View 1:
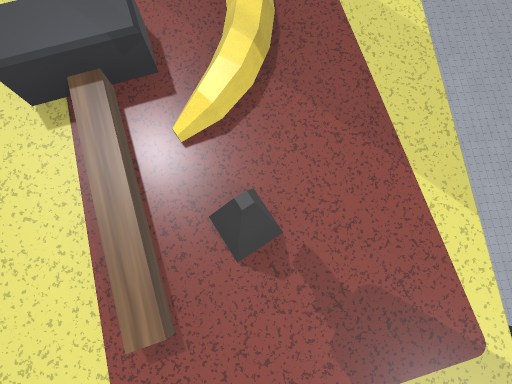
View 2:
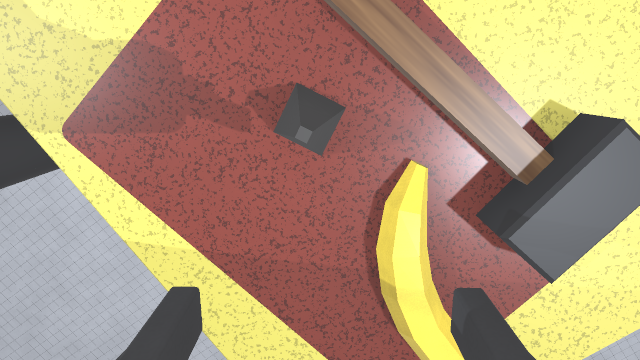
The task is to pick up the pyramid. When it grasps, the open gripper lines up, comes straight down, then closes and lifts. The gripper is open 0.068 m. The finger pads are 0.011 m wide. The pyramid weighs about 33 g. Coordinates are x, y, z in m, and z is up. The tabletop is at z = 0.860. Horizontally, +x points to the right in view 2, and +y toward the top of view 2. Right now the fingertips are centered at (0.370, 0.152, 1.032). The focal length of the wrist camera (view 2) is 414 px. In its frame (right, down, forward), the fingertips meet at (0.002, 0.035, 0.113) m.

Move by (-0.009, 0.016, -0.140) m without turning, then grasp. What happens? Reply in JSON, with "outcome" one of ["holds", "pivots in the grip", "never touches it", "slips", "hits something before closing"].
{"outcome": "slips"}
